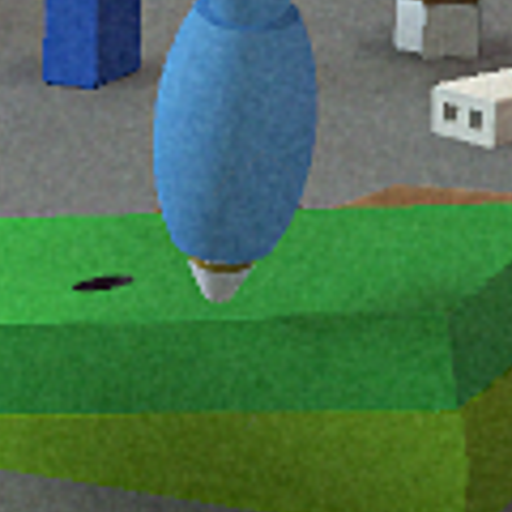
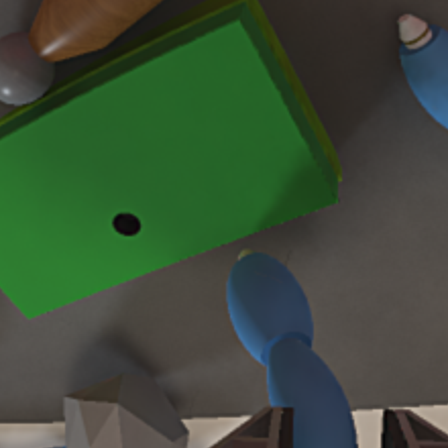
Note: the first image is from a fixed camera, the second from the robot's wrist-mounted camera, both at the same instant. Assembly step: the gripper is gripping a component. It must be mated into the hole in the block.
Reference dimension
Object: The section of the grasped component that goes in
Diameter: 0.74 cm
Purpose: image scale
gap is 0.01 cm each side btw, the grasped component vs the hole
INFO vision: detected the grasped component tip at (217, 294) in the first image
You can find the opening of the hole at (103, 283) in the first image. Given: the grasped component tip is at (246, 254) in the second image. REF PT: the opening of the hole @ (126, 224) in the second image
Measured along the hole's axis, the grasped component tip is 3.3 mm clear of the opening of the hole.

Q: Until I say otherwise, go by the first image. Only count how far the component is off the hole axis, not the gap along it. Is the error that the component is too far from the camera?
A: No
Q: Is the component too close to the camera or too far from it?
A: Too close
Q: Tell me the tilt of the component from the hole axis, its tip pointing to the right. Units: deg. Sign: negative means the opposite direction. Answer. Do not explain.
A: -11
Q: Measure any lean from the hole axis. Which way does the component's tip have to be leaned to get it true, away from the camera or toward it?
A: Toward
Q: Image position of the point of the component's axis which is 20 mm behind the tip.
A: (234, 138)
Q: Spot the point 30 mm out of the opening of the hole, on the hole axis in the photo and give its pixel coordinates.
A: (77, 45)
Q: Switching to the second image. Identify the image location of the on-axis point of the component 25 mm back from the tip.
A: (272, 318)
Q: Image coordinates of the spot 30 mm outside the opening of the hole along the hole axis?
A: (100, 301)
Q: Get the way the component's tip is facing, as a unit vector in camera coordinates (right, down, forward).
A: [-0.31, -0.66, 0.69]
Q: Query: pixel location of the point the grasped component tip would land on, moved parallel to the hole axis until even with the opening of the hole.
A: (247, 246)
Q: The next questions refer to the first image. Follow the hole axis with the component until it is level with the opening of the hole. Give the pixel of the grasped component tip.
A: (221, 323)
